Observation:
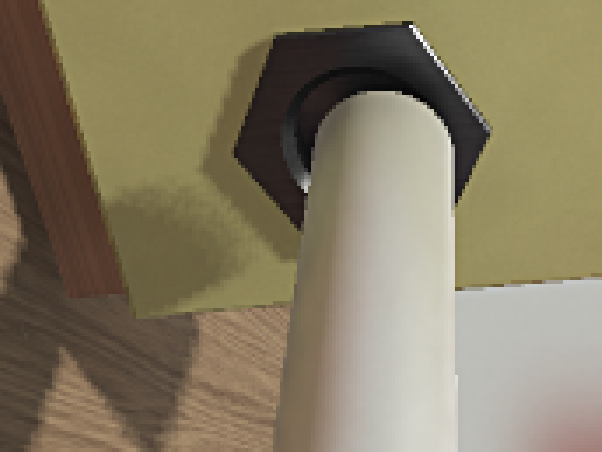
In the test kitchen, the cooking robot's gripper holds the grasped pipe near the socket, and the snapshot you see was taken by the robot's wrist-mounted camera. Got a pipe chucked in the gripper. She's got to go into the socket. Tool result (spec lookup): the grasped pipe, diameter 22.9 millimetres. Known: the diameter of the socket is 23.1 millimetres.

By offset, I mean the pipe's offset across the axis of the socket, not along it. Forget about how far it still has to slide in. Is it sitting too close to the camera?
Yes
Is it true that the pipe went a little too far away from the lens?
No
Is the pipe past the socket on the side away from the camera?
No
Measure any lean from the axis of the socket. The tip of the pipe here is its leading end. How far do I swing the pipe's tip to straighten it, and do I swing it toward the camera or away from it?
4.3°, away from the camera
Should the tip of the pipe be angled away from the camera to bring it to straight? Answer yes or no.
yes
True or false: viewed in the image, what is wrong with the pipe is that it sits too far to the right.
True
